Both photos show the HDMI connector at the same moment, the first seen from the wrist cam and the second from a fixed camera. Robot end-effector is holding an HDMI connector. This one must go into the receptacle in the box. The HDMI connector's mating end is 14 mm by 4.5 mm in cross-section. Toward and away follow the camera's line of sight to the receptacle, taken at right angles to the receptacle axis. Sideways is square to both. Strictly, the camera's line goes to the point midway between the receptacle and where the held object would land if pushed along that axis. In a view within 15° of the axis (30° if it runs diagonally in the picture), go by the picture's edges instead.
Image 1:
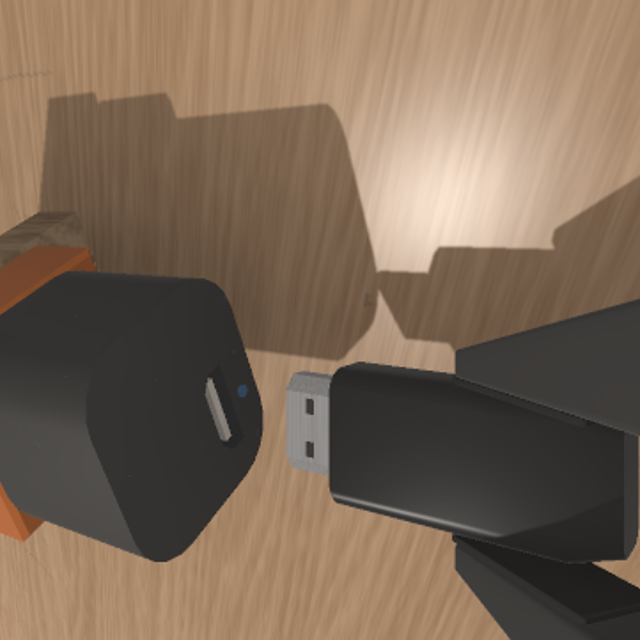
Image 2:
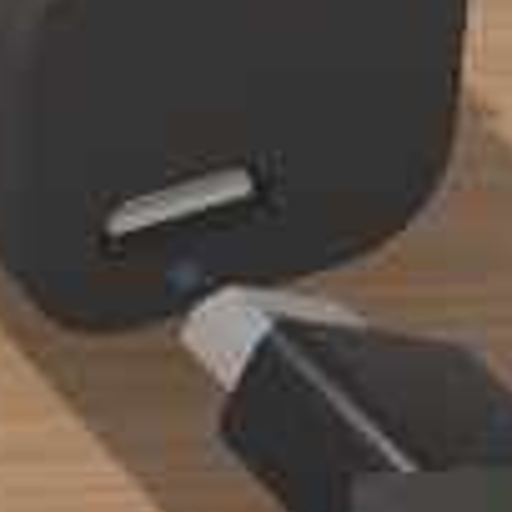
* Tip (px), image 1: [293, 419]
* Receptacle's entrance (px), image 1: [223, 410]
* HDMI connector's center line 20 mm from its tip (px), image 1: [418, 444]
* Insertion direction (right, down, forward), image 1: [-0.80, 0.00, 0.60]
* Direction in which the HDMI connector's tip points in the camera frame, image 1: [-0.80, 0.00, 0.60]
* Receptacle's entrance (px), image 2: [187, 212]
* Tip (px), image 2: [270, 320]
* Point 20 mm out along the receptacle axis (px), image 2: [337, 361]
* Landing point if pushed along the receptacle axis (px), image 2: [181, 230]
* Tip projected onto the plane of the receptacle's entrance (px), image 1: [229, 407]

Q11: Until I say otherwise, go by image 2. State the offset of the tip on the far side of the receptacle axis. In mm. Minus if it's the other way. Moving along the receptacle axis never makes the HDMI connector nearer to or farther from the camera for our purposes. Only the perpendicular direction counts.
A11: 0.9

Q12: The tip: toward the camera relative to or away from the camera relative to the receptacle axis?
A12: Away

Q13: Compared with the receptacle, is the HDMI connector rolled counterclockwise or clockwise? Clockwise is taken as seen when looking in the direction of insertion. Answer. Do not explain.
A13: Clockwise

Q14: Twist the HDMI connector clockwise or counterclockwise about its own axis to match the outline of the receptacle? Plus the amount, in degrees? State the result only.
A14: 26° counterclockwise

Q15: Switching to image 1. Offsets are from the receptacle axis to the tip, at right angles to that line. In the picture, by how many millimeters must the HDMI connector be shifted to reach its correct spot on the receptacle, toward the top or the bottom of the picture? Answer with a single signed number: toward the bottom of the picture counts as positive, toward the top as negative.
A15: +0.7 mm
